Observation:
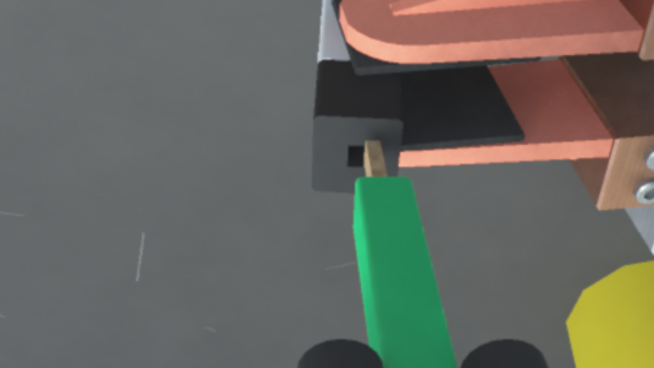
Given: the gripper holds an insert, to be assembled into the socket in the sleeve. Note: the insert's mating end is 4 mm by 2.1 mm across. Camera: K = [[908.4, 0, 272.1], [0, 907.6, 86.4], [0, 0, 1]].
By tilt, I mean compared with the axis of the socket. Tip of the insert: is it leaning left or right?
Left.
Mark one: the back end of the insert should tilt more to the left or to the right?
left
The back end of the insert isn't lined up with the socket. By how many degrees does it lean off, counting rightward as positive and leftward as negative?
+5°
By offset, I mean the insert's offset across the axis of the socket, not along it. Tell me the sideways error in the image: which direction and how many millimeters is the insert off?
Right, 2.4 mm
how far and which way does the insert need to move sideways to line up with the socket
2.4 mm left
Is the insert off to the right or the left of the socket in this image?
The right
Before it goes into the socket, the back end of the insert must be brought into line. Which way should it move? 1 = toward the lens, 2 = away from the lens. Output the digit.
2
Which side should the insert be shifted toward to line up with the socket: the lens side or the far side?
the far side
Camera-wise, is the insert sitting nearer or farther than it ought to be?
nearer
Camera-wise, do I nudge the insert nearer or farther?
farther
